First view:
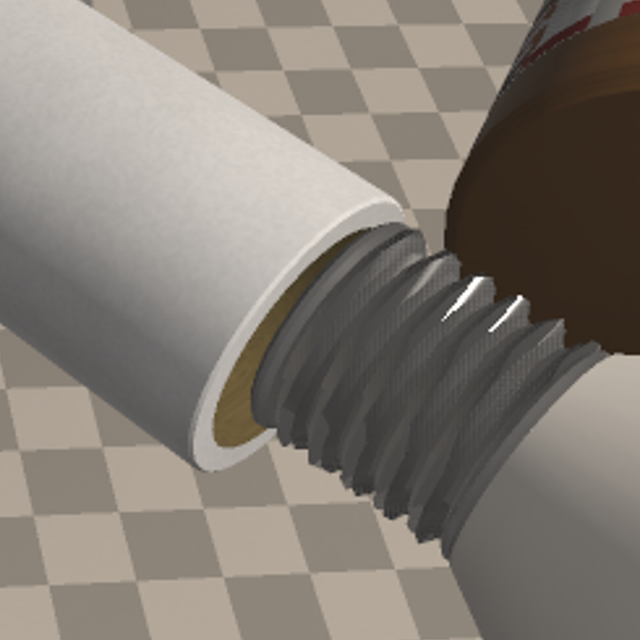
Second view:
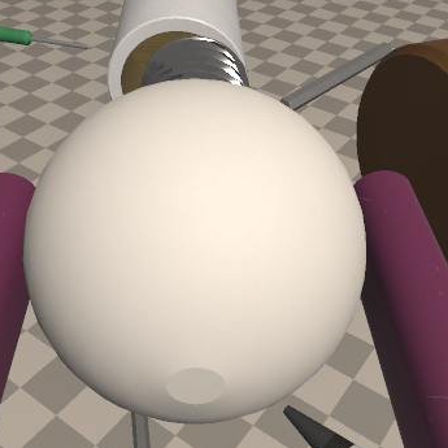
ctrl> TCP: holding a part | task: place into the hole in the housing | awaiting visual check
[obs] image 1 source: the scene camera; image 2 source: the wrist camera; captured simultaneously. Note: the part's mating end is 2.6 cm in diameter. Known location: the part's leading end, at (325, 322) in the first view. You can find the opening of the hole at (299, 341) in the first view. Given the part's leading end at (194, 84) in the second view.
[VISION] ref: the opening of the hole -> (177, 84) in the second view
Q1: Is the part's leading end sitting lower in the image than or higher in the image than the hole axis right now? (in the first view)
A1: Higher
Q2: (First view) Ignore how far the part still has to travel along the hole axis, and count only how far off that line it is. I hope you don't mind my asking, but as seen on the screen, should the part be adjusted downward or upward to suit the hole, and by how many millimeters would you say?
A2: Downward, 3 mm
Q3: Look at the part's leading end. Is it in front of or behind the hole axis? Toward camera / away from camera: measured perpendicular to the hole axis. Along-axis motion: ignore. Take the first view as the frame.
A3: Behind
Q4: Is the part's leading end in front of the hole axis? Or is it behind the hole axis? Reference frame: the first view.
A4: Behind
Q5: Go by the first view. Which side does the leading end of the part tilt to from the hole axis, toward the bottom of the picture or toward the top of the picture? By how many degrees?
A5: 0°
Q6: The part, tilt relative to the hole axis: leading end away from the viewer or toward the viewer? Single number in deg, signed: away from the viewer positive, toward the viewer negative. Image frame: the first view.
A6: 0
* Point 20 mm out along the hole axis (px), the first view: (459, 451)
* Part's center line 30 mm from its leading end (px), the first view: (570, 488)
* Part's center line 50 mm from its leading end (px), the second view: (195, 215)
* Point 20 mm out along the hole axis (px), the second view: (175, 127)
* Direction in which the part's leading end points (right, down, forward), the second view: [-0.01, -0.60, 0.80]
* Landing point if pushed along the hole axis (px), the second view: (194, 83)
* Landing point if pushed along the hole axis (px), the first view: (324, 321)
